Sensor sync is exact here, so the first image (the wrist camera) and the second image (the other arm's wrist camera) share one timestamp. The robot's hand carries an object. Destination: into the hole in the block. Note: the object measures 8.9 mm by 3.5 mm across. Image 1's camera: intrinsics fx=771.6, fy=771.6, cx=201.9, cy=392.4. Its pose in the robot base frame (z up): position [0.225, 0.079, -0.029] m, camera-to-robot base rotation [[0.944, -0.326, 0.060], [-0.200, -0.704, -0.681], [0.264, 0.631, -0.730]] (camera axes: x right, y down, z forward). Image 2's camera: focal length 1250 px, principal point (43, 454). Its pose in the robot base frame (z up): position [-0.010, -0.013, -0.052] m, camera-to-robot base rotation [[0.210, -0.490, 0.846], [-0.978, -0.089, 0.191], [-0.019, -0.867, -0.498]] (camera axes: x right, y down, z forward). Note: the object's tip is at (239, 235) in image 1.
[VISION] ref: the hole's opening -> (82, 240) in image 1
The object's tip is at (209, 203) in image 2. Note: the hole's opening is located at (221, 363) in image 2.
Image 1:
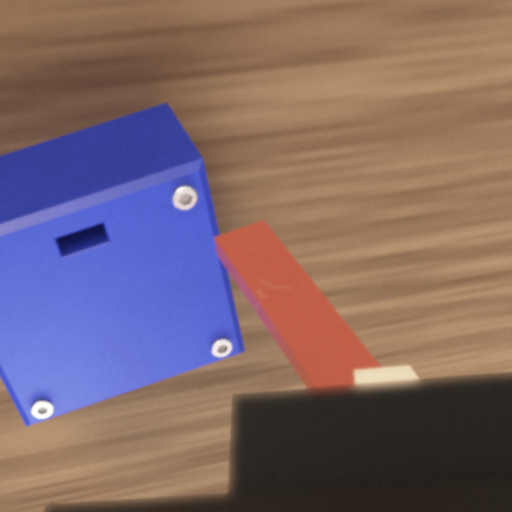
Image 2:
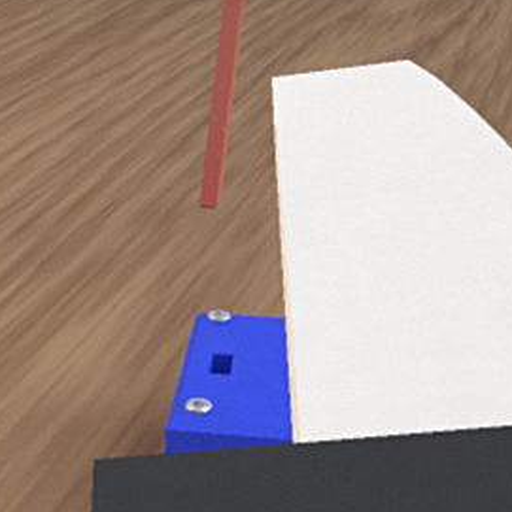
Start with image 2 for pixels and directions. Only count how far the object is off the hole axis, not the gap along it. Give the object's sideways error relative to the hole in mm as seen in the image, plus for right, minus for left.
-4.1 mm
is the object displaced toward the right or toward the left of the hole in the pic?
toward the left
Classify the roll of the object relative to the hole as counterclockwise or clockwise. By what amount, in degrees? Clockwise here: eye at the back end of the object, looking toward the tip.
Clockwise, 2 degrees
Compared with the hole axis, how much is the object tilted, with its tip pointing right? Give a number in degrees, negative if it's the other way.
-4
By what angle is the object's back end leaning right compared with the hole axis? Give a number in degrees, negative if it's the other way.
+4
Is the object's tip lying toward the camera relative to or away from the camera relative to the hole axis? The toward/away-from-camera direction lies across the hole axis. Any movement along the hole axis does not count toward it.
Away
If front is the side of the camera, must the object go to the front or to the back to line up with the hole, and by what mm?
To the front, 25.7 mm.
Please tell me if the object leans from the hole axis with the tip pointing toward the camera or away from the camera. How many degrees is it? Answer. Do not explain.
Toward, 4 degrees
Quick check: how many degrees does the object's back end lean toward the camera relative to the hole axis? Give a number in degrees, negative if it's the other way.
-4
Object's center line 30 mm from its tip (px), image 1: (319, 344)
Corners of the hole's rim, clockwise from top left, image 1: (55, 239), (103, 223), (109, 241), (62, 257)
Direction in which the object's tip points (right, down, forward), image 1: [-0.34, -0.65, 0.68]
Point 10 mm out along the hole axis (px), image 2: (223, 317)
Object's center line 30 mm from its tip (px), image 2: (227, 56)
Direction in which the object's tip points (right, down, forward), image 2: [-0.06, 0.89, 0.45]
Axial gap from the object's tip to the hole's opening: 24.9 mm
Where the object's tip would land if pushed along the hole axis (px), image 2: (204, 312)
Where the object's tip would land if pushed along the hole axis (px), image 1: (200, 172)
